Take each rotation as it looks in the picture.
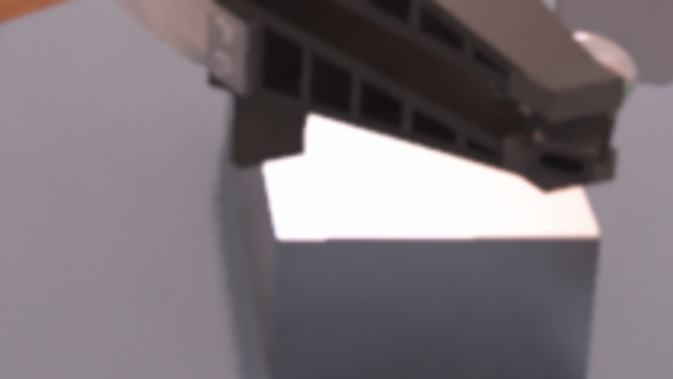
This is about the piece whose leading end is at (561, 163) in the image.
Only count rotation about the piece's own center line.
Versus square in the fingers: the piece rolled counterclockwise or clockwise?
clockwise
